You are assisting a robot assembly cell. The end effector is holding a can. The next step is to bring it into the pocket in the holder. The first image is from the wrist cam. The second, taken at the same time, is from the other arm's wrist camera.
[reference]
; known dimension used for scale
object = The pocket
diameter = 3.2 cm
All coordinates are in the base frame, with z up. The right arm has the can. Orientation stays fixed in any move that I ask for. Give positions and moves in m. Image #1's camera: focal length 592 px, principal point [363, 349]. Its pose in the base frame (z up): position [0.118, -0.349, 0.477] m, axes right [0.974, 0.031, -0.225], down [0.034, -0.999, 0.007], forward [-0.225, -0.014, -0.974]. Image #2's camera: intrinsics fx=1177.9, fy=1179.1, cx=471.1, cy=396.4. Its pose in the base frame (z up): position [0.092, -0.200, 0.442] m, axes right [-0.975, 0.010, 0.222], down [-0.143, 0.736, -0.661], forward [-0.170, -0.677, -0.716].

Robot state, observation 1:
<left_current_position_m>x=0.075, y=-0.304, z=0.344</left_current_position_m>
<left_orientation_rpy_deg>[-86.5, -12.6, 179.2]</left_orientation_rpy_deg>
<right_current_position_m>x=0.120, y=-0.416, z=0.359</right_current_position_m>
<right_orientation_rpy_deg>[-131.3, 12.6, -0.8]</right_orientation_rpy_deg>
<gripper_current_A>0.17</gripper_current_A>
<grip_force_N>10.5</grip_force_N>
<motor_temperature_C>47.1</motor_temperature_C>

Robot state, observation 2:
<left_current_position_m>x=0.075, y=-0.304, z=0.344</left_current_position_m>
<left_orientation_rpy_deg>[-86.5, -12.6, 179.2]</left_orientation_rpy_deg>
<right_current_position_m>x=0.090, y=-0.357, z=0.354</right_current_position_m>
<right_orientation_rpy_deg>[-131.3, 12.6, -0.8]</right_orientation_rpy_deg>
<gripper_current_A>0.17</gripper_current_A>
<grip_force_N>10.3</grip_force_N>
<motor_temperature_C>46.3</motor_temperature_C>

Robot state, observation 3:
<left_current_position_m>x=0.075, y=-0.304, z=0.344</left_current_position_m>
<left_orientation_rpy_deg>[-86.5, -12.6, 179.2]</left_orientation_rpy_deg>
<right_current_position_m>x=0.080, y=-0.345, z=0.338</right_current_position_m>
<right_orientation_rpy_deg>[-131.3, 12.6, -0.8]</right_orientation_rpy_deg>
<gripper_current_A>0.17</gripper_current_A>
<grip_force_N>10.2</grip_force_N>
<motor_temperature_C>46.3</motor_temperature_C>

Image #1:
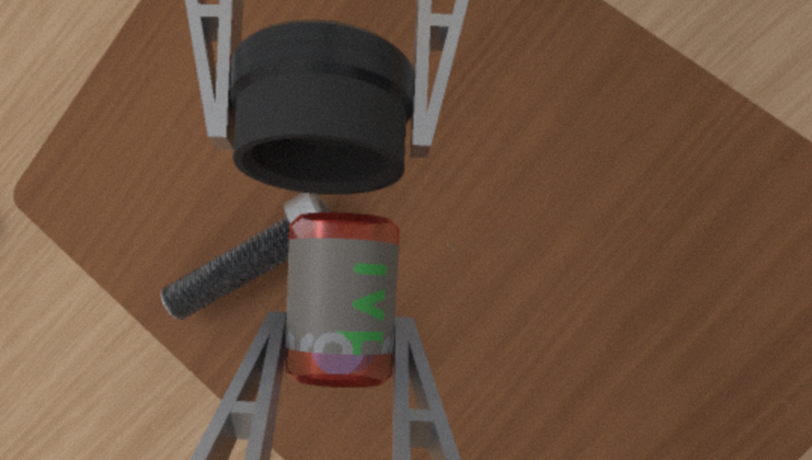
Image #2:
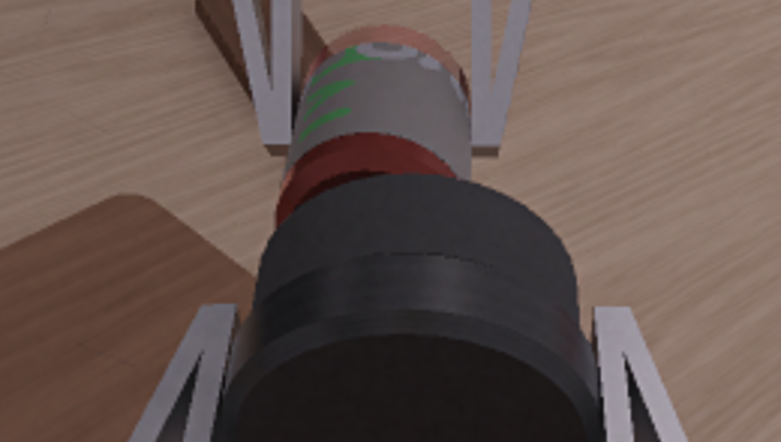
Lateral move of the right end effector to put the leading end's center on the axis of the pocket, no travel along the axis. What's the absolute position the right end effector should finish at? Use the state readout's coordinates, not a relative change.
x=0.074, y=-0.345, z=0.341
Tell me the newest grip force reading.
10.2 N
